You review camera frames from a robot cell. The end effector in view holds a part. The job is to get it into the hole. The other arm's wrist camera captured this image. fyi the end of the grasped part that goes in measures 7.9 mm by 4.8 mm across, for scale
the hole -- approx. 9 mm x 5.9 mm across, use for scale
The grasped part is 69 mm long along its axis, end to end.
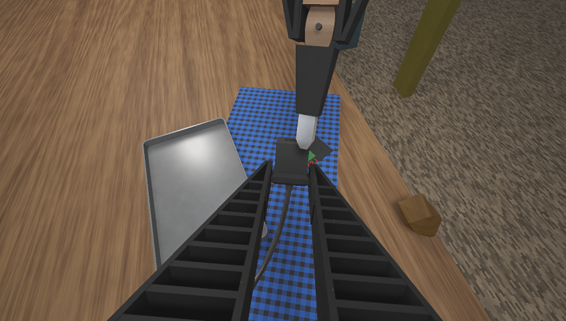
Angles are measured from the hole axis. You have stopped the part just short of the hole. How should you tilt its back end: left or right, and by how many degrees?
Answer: Left, 2°
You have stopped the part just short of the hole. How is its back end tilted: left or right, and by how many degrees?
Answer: Right, 2°
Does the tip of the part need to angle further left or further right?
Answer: Further right
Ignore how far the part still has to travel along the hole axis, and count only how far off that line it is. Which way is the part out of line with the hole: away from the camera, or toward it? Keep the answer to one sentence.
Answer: It is out of line toward the camera.
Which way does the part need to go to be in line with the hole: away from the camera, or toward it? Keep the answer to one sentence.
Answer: It needs to go away from the camera.
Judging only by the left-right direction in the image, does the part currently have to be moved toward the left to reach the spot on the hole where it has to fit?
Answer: Yes
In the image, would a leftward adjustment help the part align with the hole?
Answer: Yes
